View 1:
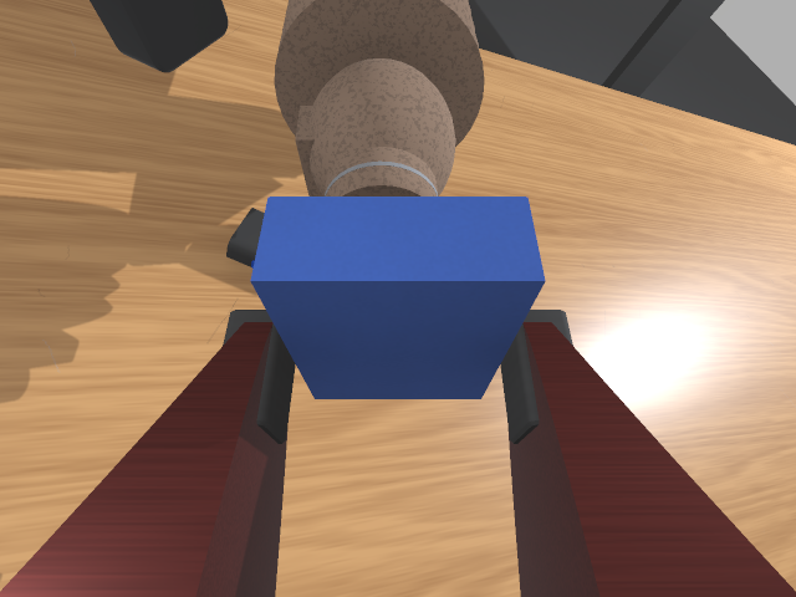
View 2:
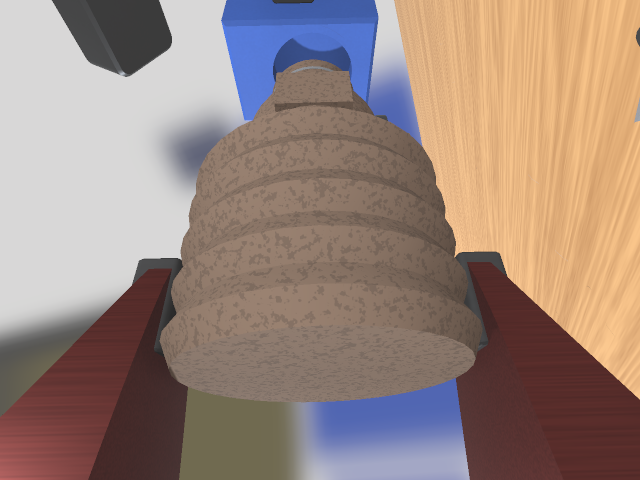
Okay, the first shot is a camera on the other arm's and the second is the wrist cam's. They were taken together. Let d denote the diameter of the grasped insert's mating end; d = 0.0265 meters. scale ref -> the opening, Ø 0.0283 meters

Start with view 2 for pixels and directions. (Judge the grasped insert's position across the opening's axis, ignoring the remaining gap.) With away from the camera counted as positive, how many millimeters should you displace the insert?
2.3 mm
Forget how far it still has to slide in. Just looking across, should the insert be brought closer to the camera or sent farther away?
farther away
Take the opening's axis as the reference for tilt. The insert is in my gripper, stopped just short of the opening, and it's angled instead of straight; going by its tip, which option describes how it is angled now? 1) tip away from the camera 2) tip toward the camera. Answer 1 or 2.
1
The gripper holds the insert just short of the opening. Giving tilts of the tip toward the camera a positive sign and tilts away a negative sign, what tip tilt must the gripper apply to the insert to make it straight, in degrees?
+2°
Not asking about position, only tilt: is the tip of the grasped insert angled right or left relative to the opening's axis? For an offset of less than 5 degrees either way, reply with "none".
none
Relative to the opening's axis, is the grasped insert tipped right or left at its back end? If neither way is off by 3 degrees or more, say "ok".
ok
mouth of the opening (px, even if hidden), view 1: x=391, y=291
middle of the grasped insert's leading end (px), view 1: x=381, y=226
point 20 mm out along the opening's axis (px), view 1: x=392, y=216
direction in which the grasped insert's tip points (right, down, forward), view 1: [0.03, 0.86, -0.52]
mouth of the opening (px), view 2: x=312, y=73
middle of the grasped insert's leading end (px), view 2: x=313, y=97
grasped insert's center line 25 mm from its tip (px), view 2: x=315, y=149
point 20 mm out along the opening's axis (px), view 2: x=313, y=109
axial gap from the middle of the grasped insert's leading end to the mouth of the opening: 17.1 mm
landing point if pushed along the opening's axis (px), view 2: x=312, y=67
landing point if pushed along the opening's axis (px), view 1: x=380, y=291
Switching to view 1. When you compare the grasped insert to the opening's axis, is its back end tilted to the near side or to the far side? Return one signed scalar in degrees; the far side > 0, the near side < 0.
+1
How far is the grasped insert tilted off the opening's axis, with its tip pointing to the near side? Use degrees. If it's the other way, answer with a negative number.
+1
